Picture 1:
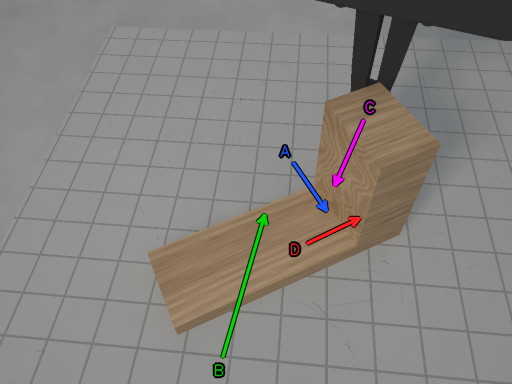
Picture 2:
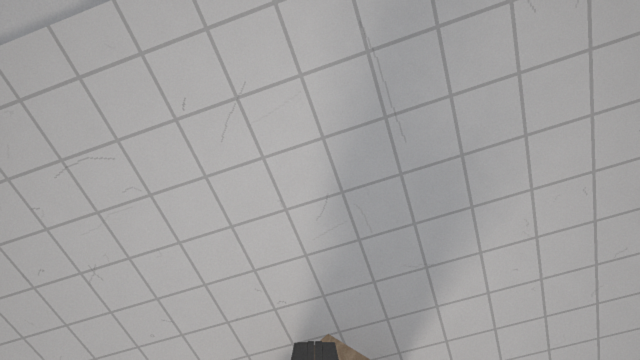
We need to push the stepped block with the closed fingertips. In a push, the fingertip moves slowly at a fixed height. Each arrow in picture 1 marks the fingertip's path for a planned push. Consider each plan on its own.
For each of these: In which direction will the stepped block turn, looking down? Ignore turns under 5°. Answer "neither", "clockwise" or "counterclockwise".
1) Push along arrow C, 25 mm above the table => clockwise
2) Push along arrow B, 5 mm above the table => clockwise
